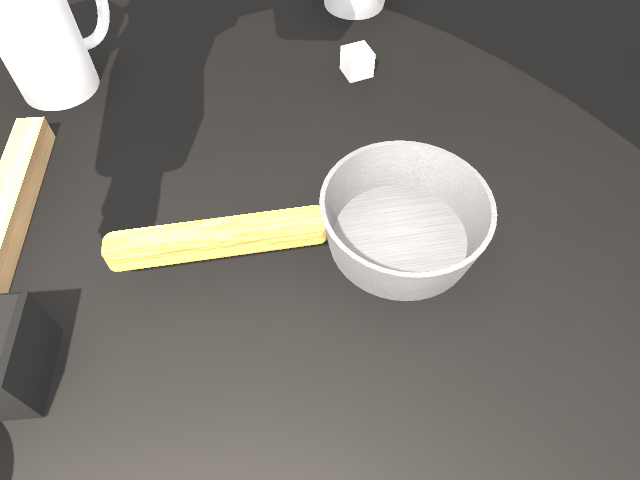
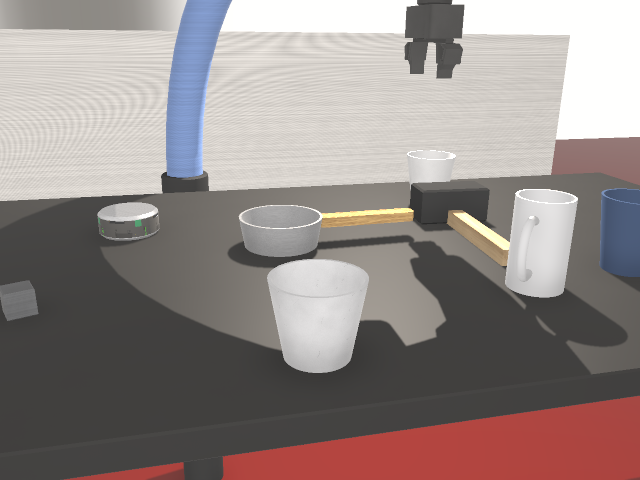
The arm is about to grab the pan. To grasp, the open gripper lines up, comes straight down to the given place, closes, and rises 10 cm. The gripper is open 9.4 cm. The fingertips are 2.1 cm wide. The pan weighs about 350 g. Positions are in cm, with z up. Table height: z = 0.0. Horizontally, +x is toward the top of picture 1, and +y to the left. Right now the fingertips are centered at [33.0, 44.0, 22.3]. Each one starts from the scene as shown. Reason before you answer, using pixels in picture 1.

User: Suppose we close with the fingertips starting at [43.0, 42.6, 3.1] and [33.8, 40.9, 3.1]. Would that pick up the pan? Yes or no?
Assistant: Open fingertips: [97, 202] and [85, 325]
Their height above the table: 3.1 cm
Way in: clear.
The fingers overlap it by 0.7 cm from their tips.
They meet a corner or a slope.
That's too steep for friction to hold.
Answer: No

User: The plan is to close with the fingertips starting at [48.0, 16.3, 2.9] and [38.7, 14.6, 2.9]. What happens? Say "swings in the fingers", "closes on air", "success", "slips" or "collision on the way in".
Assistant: Open fingertips: [469, 152] and [519, 256]
Their height above the table: 2.9 cm
Way in: clear.
The fingers overlap it by 1.3 cm from their tips.
They meet a corner or a slope.
That's too steep for friction to hold.
Answer: slips
